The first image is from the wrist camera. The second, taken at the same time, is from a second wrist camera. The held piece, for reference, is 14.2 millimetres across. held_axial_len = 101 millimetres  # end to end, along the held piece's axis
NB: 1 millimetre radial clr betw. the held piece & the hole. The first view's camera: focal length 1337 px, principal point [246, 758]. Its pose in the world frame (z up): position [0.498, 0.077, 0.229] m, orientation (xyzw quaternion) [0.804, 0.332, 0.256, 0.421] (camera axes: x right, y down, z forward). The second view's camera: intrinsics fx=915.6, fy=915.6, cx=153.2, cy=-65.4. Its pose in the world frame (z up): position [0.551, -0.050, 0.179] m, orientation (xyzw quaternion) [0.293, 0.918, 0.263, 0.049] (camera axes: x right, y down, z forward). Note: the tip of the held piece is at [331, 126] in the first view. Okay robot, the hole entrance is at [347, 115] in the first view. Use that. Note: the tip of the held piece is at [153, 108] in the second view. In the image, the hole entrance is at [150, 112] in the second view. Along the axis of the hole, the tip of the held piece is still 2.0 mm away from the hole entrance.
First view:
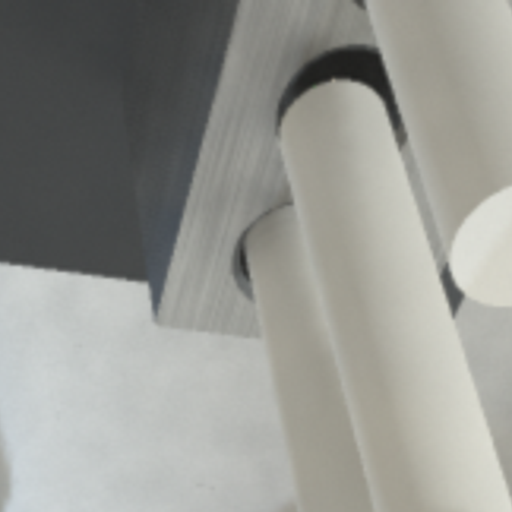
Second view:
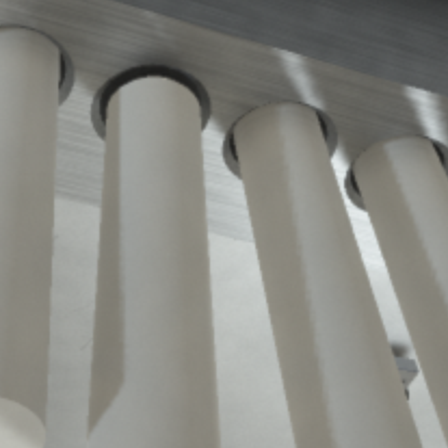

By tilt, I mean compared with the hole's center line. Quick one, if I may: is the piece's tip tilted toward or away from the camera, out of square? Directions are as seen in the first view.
Toward
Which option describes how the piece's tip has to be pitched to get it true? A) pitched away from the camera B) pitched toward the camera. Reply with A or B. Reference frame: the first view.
A
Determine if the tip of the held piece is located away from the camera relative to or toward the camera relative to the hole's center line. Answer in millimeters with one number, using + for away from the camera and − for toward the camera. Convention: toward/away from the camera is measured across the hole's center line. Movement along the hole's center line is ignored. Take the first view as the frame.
-0.7
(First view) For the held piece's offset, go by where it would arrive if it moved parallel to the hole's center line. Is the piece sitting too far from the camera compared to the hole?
No
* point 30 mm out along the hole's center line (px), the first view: [390, 266]
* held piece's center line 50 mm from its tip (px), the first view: [416, 418]
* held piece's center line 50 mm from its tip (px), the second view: [153, 434]
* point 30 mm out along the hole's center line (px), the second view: [165, 270]
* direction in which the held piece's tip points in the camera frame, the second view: [0.00, -0.53, 0.85]
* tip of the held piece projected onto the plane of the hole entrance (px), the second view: [152, 99]
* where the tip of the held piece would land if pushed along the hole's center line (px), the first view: [328, 116]
